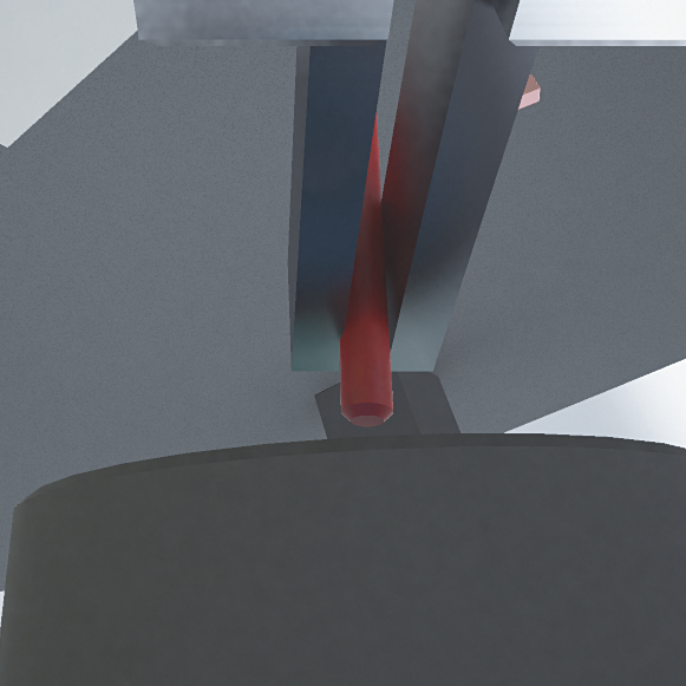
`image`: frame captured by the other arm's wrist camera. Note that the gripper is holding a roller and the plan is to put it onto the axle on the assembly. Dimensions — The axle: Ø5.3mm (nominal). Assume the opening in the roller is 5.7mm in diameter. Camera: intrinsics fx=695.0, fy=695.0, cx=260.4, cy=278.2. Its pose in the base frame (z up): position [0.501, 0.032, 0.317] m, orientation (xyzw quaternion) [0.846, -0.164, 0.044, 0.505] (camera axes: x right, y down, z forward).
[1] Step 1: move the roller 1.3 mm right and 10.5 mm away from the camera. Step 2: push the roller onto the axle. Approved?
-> No. Swing the roller's rear end 4° left and 6° towards the camera, pivoting on its leading end. Then make that move, and slide it straight on.
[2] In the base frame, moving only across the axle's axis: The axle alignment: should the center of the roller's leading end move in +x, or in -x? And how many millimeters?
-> 0.0 mm
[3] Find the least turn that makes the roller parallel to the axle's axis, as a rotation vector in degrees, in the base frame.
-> [-7, -3, -2]
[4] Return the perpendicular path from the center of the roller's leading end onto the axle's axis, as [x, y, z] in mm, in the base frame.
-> [0.0, -10.6, 0.9]
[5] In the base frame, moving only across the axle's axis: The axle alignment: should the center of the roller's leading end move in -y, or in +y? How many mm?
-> 10.6 mm -y
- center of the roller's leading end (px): (355, 503)
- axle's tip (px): (367, 421)
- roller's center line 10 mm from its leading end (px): (367, 643)
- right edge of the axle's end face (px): (384, 421)
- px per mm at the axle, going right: 10.0
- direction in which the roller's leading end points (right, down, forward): [-0.03, -0.90, 0.42]
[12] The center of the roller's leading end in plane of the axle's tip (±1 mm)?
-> no
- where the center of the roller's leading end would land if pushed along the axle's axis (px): (352, 380)
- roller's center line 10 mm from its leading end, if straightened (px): (358, 643)
